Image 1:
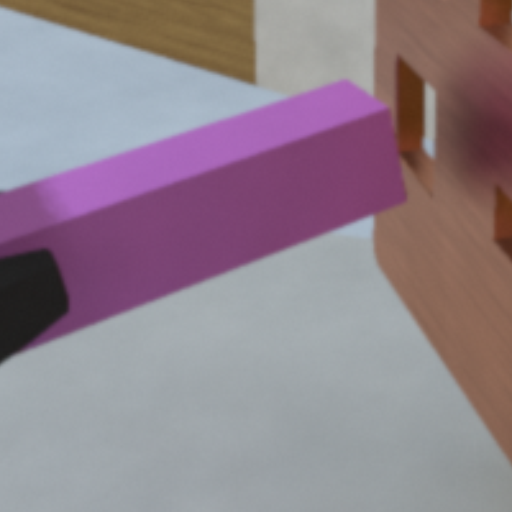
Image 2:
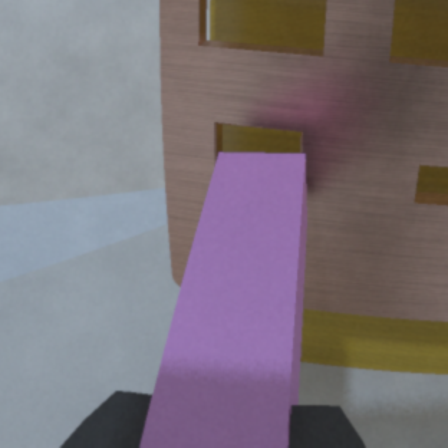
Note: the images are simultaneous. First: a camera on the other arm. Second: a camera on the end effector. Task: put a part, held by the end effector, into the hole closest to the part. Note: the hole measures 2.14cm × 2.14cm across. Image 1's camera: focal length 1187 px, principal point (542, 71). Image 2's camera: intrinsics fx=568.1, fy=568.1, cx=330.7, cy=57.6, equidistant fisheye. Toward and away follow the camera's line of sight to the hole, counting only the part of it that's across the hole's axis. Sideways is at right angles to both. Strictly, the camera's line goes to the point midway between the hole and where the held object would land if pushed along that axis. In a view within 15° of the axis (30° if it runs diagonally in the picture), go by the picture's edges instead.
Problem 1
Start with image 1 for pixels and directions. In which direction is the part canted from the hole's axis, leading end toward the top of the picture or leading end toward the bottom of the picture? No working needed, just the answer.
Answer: up

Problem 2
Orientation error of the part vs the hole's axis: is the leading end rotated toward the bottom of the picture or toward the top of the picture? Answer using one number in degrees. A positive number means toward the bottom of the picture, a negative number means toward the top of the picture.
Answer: -12

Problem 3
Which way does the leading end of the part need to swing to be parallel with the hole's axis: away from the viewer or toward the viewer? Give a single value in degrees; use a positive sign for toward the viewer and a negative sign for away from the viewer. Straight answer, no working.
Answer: 2

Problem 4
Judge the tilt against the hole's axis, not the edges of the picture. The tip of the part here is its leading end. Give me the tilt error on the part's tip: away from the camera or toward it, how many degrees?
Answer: Away from the camera, 2°

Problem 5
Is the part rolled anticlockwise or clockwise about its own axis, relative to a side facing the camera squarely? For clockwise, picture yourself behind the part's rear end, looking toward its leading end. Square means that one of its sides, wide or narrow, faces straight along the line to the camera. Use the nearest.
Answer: clockwise

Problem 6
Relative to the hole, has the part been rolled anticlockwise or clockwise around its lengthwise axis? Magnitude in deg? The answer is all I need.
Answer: 3° anticlockwise

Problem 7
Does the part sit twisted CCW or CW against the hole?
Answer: It sits twisted 3° CCW.

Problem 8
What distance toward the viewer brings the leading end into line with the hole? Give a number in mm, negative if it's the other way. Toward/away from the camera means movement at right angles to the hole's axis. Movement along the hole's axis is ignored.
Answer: -3.5
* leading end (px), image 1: (377, 138)
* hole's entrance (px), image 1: (414, 124)
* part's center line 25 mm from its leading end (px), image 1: (253, 183)
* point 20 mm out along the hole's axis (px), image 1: (314, 137)
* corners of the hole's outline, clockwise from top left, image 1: (396, 55), (434, 92), (432, 196), (395, 152)
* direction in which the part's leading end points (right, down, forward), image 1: [0.84, -0.30, 0.45]
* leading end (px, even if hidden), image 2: (264, 186)
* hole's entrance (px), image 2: (256, 168)
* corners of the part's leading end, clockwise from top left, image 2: (221, 153), (303, 154), (305, 217), (229, 215)
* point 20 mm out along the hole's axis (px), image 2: (236, 206)
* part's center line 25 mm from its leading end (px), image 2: (252, 261)
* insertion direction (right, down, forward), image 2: [0.11, -0.25, 0.96]
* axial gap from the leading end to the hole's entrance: 8.8 mm
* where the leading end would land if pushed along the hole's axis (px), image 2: (272, 170)
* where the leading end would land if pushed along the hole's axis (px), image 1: (421, 132)

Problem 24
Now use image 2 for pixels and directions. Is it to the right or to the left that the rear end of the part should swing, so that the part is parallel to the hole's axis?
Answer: left

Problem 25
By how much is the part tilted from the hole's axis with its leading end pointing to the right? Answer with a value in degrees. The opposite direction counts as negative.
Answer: -10
